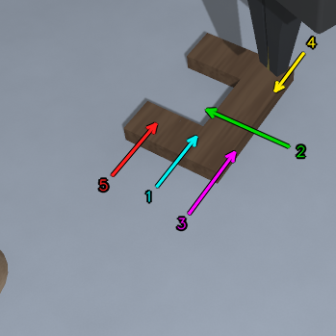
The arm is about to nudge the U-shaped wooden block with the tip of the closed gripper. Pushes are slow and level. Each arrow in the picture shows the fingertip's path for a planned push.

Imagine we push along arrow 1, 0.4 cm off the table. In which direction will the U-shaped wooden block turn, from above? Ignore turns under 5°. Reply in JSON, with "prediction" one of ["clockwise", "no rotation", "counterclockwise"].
{"prediction": "no rotation"}

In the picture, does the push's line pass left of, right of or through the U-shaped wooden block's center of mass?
Through it

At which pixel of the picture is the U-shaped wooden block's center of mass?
(219, 106)

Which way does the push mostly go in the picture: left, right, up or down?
up

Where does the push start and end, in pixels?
From (157, 186) to (196, 137)
